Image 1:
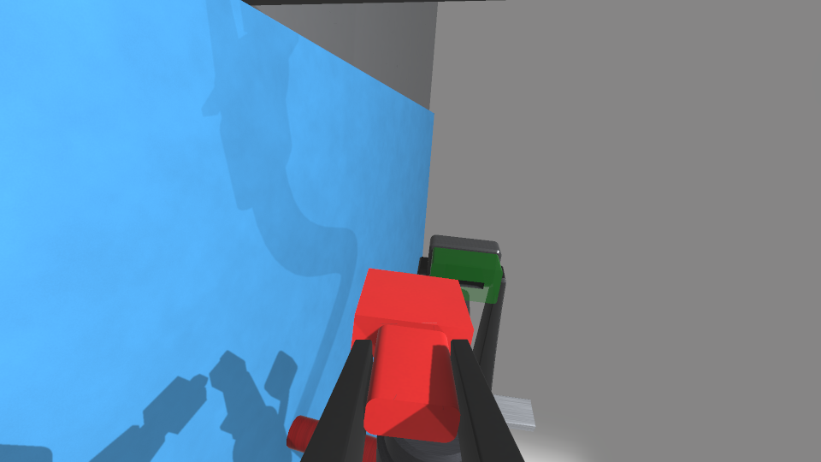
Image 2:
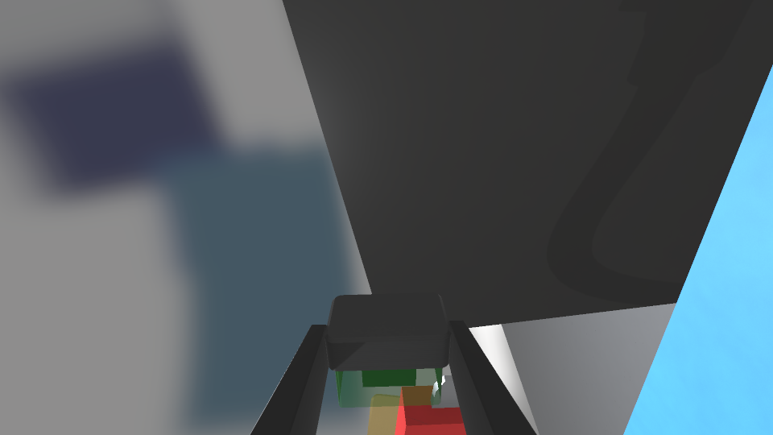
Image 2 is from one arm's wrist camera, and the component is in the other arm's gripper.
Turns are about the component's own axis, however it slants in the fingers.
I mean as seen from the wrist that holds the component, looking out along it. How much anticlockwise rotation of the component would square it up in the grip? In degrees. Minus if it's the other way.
9

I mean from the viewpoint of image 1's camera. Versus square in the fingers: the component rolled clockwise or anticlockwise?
Clockwise

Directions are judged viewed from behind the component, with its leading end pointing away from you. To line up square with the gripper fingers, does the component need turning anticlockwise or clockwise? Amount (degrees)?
Anticlockwise, 9°

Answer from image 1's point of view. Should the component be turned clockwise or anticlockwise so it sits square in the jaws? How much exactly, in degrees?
Anticlockwise, 9°

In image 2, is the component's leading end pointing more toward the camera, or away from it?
Toward

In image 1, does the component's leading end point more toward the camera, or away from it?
Away
